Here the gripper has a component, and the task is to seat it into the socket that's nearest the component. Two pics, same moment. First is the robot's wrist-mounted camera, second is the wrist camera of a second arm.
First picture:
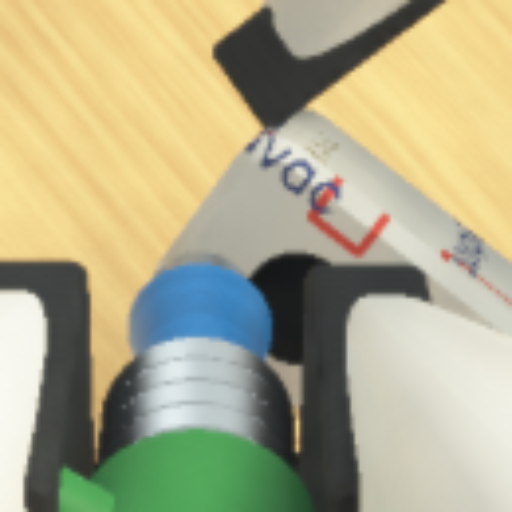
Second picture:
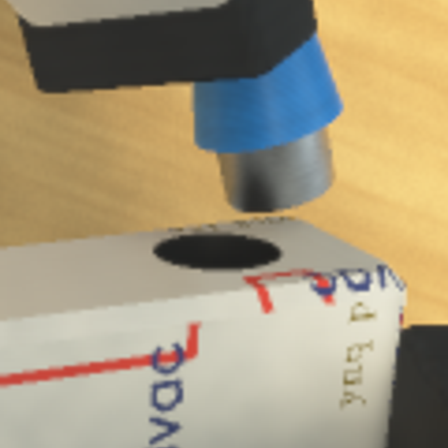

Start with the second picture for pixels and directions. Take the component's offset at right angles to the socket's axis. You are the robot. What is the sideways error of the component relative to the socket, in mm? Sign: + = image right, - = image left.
+4.7 mm
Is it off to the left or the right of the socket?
right
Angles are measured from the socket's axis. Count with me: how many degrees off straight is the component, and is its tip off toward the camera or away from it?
6.5 degrees, away from the camera.
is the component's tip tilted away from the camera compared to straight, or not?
yes
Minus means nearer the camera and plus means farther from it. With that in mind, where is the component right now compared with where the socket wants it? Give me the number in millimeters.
+6.4 mm
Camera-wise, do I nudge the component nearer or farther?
nearer
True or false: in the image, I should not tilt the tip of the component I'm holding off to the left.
False
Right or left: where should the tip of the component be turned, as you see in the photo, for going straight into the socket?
left
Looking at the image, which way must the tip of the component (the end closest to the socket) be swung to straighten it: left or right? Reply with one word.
left
